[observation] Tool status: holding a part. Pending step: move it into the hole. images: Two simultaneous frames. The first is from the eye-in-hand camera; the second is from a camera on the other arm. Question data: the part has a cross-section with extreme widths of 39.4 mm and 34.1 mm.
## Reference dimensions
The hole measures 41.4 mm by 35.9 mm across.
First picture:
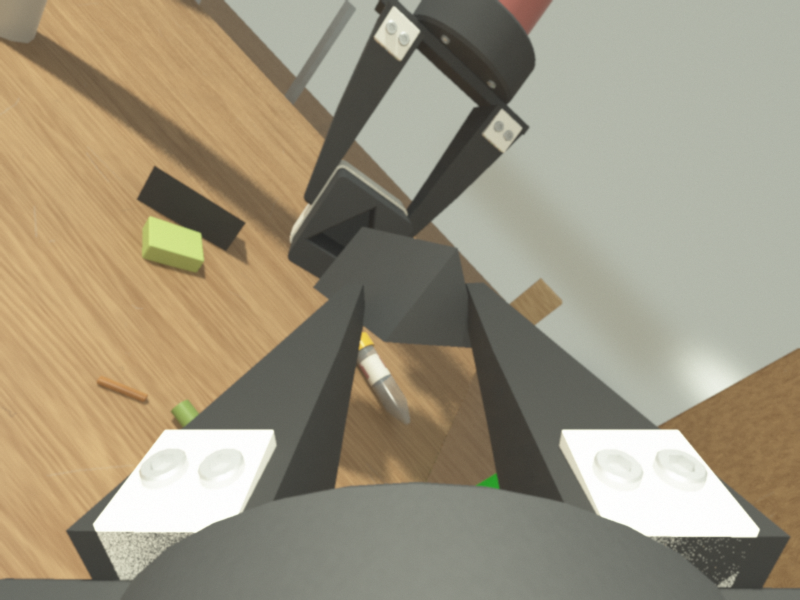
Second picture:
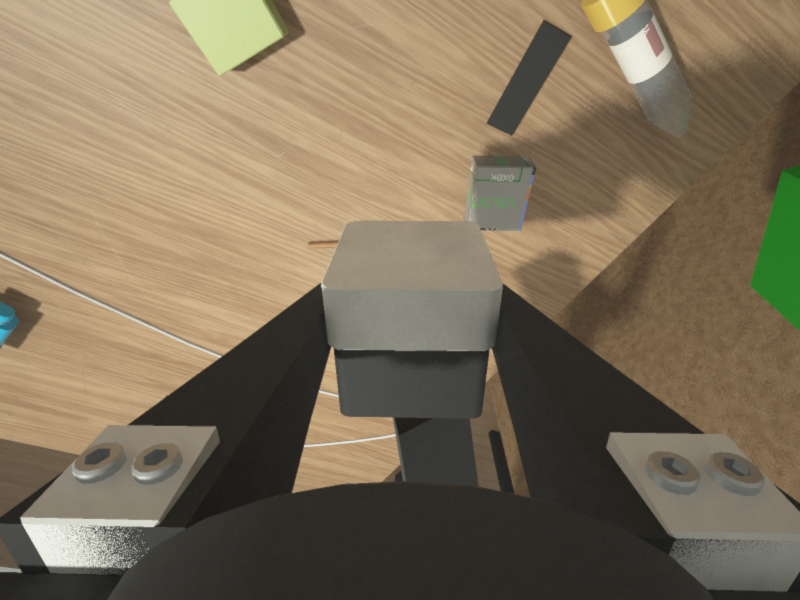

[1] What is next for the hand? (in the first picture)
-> Tilt the part's back end 19.4° to the left and 9.7° away from the viewer, pivoting on its tip. Roll it 20.1° clockwise, as seen from its back end. Move the part 0.0054 m toward the viewer. Then push it straight in.
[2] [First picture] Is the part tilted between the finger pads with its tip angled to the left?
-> Yes
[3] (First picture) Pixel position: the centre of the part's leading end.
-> (353, 270)
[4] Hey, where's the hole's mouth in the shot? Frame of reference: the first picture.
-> (350, 242)
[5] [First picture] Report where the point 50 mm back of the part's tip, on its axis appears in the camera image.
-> (397, 291)
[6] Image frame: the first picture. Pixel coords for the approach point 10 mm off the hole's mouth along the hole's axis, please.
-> (351, 248)
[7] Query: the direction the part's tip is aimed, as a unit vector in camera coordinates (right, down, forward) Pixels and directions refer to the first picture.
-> [-0.45, -0.23, 0.86]
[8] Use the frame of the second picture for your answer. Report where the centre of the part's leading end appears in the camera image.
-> (418, 410)
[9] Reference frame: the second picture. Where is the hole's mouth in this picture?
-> (411, 365)
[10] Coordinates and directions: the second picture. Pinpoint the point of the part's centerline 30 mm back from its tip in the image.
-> (427, 471)
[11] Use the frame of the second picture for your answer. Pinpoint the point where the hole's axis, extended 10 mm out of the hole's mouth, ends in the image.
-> (410, 384)
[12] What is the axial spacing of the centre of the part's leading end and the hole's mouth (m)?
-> 0.0286 m
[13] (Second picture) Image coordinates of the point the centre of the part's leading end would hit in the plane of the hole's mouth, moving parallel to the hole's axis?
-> (419, 359)
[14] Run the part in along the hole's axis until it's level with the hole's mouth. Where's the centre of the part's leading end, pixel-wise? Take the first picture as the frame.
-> (351, 251)
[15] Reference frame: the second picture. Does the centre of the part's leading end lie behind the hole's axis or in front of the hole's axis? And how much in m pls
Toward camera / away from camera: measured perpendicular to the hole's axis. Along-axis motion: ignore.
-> Behind, 0.0042 m
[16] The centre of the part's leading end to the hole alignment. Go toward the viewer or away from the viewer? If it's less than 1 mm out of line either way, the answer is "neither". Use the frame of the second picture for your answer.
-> Toward
